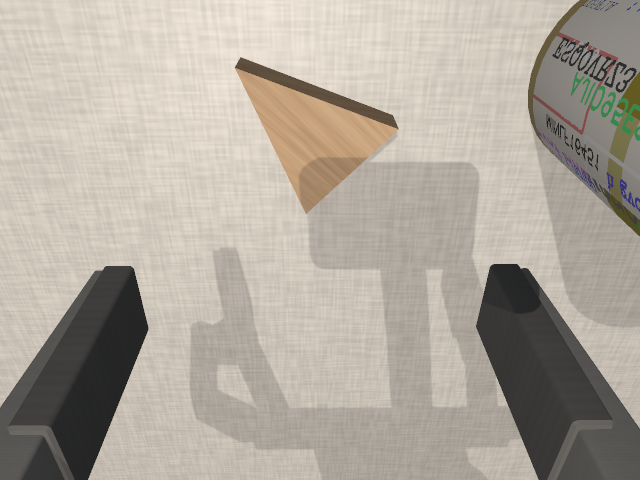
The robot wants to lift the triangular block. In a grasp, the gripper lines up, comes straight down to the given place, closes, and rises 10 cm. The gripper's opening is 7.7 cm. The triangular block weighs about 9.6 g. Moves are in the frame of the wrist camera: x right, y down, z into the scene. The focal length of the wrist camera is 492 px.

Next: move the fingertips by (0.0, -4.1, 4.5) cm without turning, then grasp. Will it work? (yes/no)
no

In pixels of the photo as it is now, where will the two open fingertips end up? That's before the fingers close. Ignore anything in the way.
(192, 151) and (434, 151)

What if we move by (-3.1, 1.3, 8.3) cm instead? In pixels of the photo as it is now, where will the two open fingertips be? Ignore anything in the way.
(140, 306) and (335, 305)
